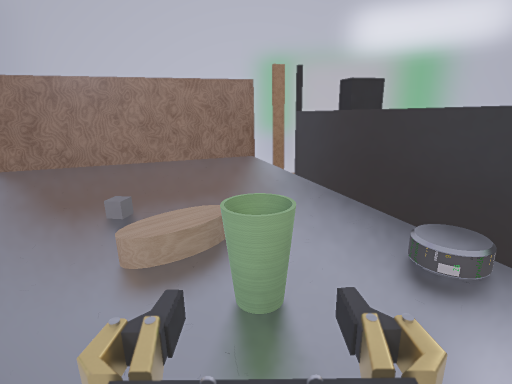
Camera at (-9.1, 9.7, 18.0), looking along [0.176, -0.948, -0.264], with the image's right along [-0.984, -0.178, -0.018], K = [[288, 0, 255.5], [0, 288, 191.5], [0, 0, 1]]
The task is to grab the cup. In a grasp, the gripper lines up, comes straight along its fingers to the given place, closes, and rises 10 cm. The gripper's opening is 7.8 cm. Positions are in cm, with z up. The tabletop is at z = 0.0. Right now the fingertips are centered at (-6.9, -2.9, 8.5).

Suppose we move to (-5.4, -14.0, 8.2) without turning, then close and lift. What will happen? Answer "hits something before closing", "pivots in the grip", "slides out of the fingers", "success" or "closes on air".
success
